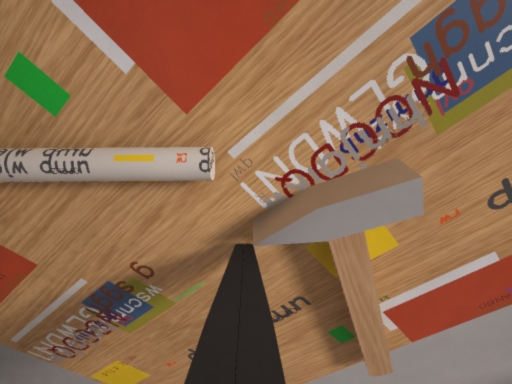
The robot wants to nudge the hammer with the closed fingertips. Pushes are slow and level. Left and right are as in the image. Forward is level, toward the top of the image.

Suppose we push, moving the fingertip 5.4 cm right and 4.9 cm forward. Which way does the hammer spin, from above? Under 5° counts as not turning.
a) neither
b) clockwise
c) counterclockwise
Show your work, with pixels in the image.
The push goes from [244, 248] to [347, 175].
In the image, it goes mostly right.
The center of mass is at [345, 221]. Projected to the push's height, it's at [342, 215].
The push's line passes above the center of mass.
Pushing right, above the center of mass, turns it clockwise.
Answer: b

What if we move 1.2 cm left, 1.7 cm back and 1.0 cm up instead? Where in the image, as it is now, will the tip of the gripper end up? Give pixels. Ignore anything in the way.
[225, 280]

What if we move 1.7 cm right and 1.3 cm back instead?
[271, 263]

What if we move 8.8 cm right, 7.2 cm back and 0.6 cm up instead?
[365, 326]

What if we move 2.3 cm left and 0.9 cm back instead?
[208, 259]

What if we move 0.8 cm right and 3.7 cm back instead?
[257, 288]
